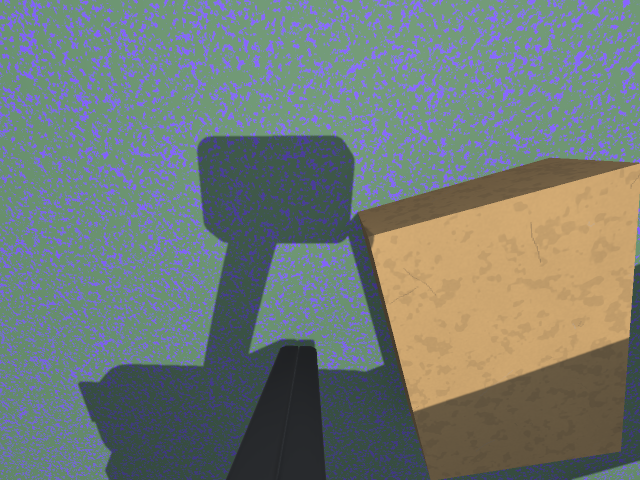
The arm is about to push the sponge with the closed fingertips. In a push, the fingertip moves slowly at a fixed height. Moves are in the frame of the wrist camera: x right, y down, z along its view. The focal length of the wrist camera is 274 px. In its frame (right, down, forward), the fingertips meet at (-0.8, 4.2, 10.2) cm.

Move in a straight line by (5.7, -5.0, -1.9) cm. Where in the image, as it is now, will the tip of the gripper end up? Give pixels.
(482, 214)

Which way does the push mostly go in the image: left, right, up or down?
right

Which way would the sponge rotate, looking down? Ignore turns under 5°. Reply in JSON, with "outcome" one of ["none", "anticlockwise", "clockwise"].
{"outcome": "clockwise"}
